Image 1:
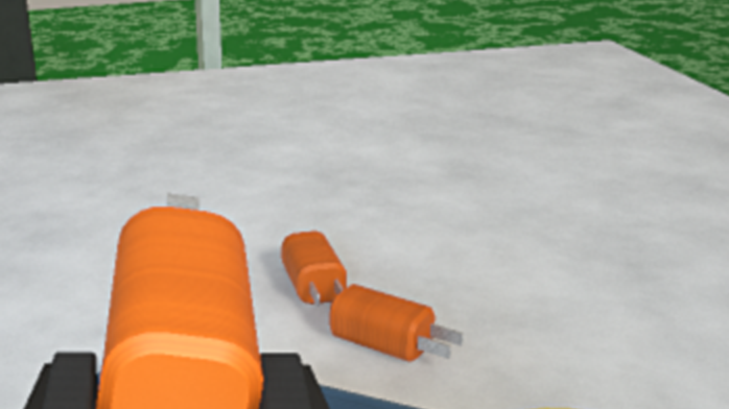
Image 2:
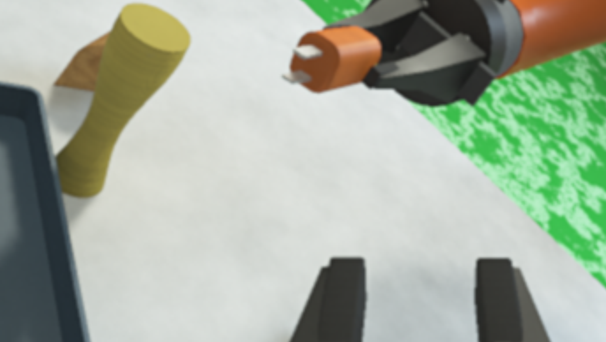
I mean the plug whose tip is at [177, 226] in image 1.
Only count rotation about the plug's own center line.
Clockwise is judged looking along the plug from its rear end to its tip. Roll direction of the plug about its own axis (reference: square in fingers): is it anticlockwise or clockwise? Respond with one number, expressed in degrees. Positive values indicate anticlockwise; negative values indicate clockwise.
-8
